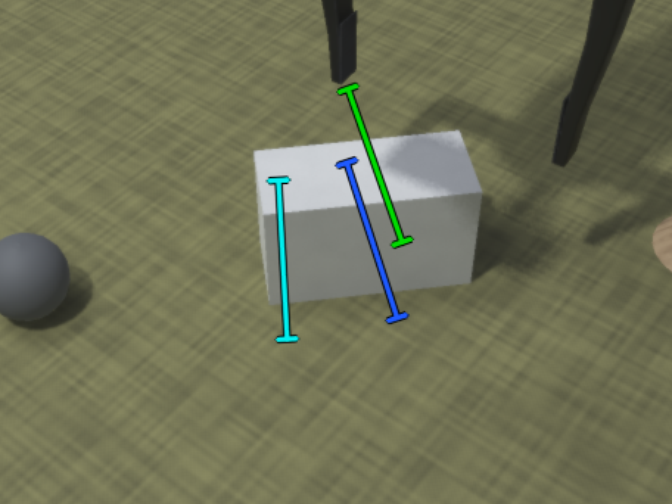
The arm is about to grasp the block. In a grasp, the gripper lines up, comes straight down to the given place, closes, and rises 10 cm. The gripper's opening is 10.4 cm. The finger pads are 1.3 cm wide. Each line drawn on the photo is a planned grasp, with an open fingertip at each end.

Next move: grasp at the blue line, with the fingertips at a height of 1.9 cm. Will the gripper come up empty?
No.
